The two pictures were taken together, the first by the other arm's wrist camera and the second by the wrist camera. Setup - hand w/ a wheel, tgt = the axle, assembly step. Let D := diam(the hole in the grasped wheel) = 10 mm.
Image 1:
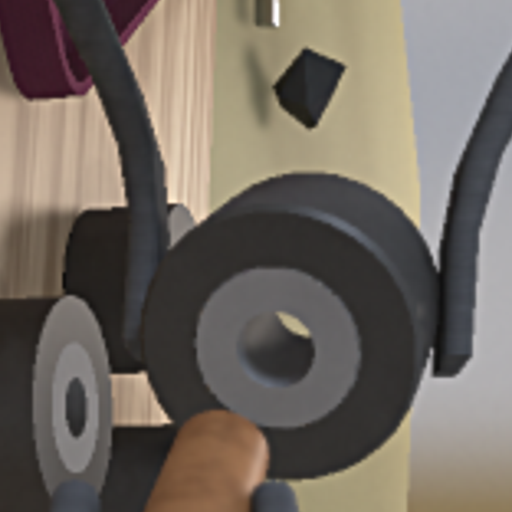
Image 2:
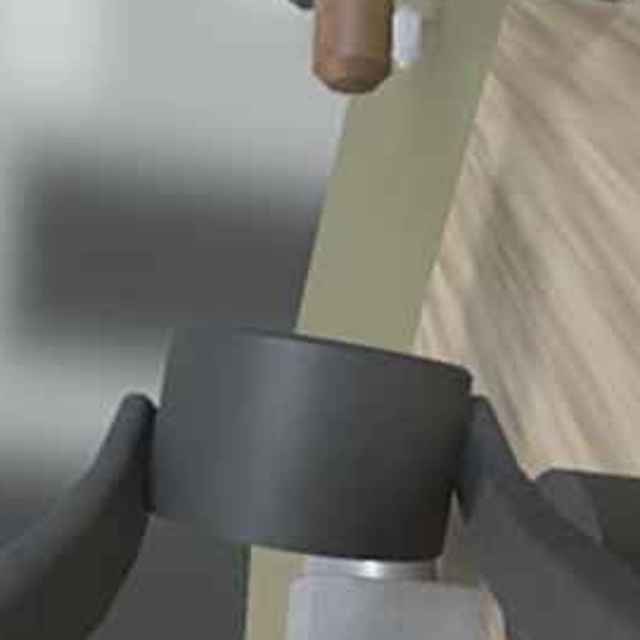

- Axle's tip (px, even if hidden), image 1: (223, 447)
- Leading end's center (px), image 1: (275, 350)
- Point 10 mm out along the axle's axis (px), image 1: (235, 411)
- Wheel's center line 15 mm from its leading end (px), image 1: (300, 316)
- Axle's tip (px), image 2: (351, 86)
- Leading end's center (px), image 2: (323, 346)
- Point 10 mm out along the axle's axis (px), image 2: (348, 170)
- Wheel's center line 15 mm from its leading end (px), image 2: (302, 468)
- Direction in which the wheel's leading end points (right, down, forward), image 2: [0.16, -0.99, -0.02]
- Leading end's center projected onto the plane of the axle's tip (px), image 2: (332, 86)
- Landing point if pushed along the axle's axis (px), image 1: (245, 450)
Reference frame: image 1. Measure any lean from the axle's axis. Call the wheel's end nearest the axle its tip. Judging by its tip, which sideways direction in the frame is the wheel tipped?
Left
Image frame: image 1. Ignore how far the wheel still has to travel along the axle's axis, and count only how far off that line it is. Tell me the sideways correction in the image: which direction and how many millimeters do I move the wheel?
Left, 2.3 mm
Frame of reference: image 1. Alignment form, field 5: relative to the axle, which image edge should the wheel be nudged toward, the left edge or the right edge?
Left edge
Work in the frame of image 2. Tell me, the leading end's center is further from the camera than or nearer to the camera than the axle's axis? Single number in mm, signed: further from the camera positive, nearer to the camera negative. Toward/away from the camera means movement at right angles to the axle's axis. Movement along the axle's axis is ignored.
0.1
